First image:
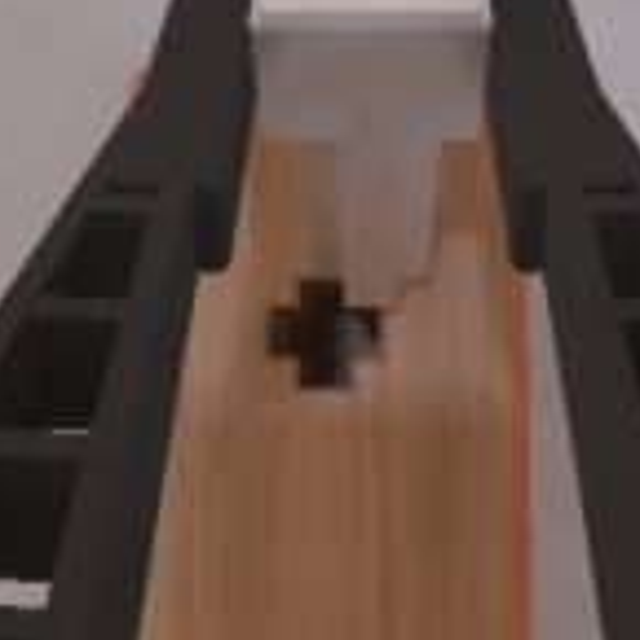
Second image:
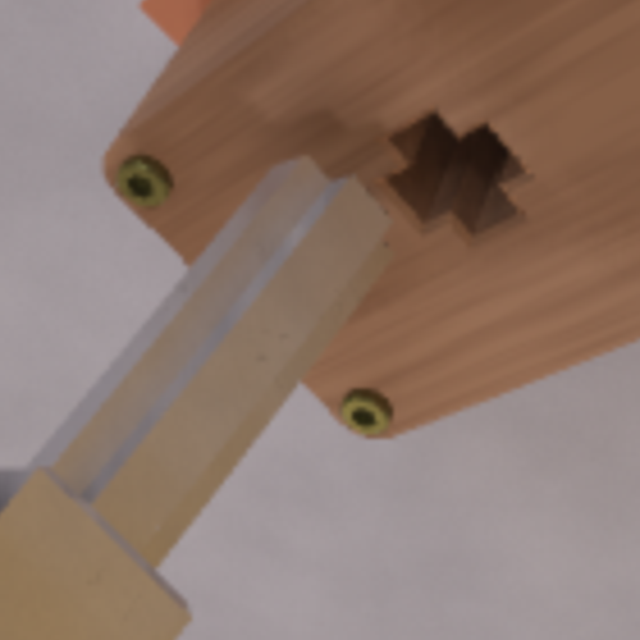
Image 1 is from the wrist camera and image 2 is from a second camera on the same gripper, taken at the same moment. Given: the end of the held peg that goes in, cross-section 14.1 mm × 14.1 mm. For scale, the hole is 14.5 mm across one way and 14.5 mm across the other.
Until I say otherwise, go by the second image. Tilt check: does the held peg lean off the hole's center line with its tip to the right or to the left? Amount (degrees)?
11° right

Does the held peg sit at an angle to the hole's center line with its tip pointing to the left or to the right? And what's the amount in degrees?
11° right

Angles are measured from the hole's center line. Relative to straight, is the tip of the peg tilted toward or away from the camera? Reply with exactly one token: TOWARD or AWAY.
TOWARD

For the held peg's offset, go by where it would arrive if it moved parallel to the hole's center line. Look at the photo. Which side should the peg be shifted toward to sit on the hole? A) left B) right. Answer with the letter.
B

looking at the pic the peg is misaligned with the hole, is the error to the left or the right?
to the left

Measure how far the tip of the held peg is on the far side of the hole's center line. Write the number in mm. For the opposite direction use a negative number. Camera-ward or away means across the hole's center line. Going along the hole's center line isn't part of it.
4.7

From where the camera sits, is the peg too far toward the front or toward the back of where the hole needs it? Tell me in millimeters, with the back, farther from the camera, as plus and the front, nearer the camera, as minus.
+4.7 mm

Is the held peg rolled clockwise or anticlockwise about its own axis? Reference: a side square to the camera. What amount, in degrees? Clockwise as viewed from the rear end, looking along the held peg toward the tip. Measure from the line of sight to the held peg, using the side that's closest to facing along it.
19° clockwise
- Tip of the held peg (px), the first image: (370,256)
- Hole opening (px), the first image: (323,331)
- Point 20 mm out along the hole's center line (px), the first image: (312,322)
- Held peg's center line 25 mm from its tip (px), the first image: (370,157)
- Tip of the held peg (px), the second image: (335,208)
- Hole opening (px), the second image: (452,179)
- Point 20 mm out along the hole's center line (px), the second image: (405,301)
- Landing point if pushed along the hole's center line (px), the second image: (352,171)
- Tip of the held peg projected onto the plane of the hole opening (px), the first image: (372,262)

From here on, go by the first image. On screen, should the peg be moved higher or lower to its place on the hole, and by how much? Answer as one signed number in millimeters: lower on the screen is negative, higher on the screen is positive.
-9.1 mm

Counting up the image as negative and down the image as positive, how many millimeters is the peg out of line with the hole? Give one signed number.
-9.1 mm

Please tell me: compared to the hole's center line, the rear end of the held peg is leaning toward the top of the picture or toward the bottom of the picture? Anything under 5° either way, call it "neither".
Up

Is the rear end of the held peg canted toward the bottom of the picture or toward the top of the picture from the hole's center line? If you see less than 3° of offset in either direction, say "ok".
Up
